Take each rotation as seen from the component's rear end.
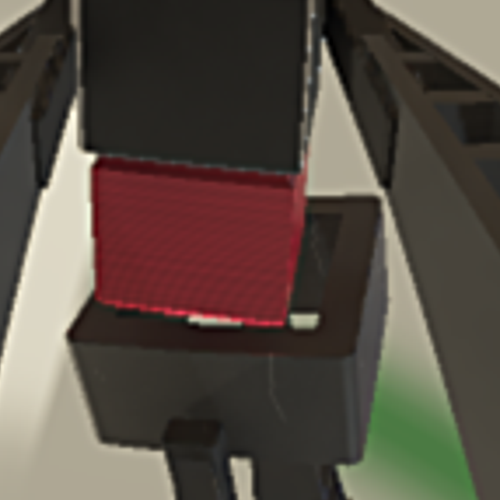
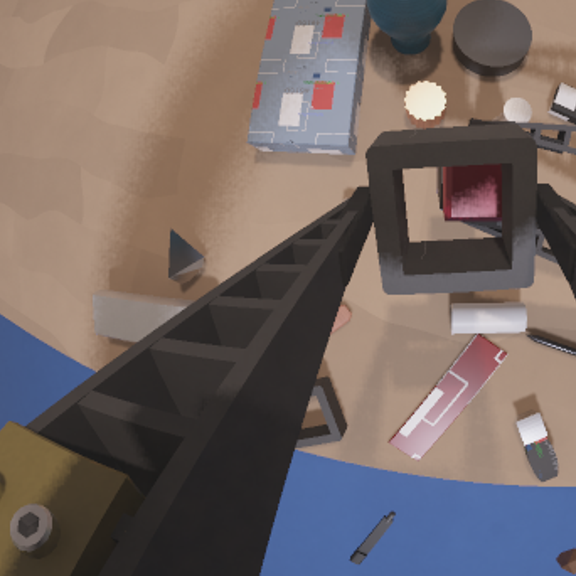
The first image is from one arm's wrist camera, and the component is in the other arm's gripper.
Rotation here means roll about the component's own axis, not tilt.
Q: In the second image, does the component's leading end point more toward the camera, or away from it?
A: Away
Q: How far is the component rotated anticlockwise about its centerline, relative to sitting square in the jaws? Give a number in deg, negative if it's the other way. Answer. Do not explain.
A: 2
